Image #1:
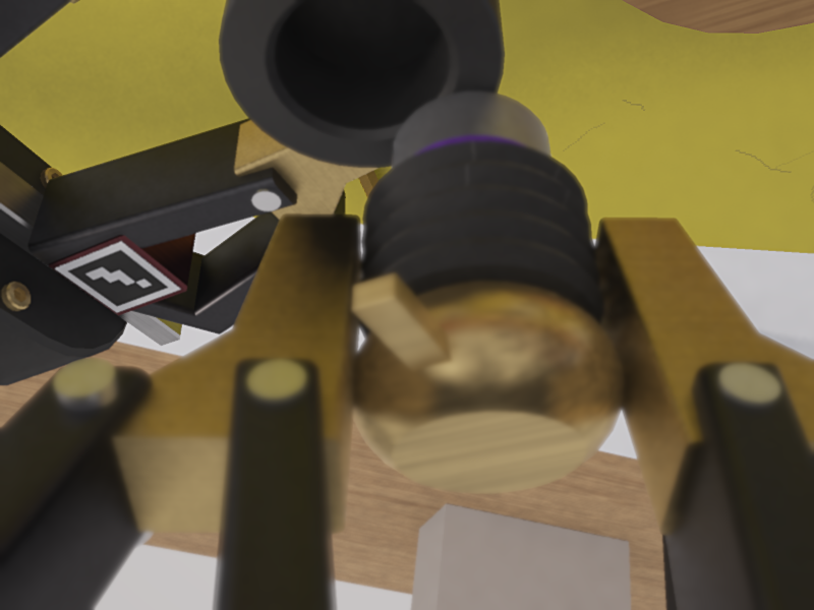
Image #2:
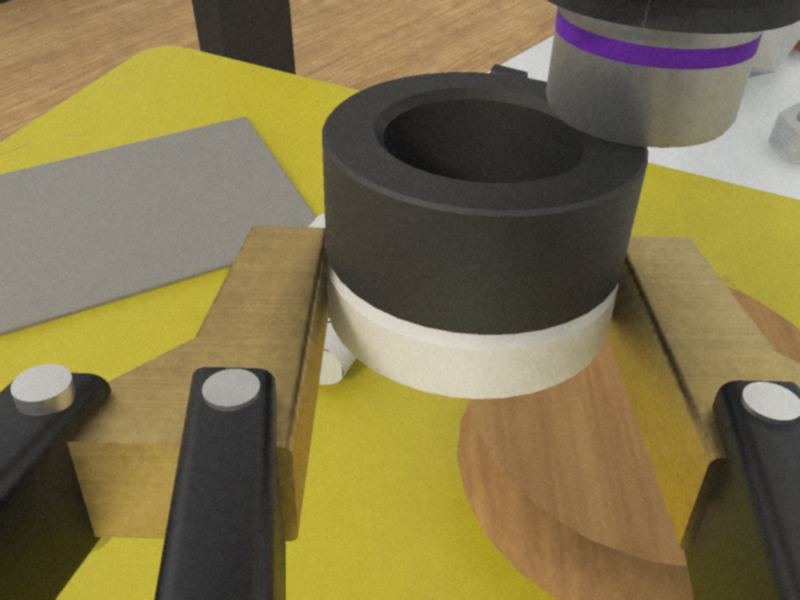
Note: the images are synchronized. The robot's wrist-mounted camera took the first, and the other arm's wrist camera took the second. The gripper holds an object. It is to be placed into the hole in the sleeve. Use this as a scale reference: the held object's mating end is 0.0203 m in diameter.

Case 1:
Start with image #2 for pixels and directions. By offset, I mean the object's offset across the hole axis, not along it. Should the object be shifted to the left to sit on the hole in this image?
Yes
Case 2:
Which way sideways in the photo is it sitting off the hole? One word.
right
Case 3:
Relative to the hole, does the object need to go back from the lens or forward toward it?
Forward toward the lens, 10.0 mm.
